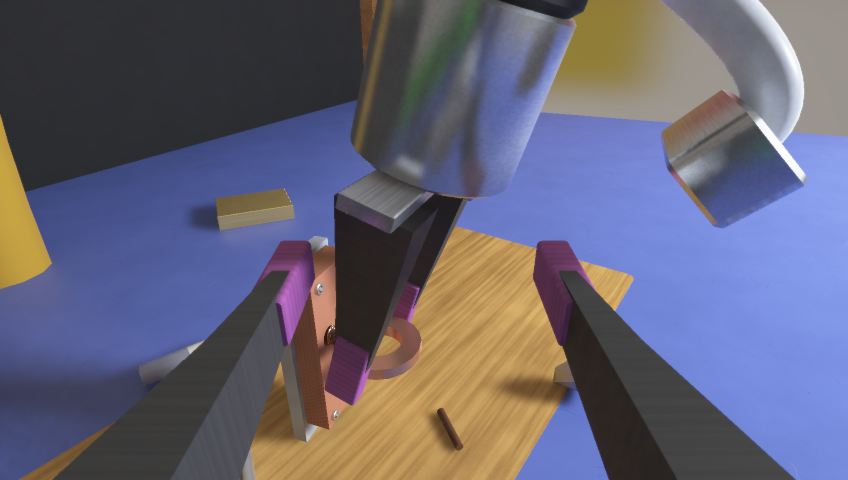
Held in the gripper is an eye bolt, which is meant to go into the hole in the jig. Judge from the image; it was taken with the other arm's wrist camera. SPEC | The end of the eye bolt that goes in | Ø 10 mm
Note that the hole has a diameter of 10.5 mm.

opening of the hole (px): (329, 335)
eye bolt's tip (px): (331, 334)
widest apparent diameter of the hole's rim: 21 px
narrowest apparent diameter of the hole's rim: 9 px
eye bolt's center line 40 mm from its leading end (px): (407, 351)
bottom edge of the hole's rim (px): (326, 345)
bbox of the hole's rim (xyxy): [323, 325, 334, 345]
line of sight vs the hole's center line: 63°
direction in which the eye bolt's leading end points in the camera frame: [-0.96, -0.15, 0.25]
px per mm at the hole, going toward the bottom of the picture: 2.1
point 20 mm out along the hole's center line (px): (365, 343)
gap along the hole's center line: 1.6 mm
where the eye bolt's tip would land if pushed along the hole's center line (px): (328, 333)
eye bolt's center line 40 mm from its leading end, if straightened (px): (405, 351)
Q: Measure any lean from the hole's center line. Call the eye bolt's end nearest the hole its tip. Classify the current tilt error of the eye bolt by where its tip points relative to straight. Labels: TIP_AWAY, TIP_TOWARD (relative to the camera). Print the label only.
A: TIP_TOWARD
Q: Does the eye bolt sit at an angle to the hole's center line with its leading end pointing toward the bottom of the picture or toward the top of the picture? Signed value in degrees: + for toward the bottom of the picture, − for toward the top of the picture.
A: 1
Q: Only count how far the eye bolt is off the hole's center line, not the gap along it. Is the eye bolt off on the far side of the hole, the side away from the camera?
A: No
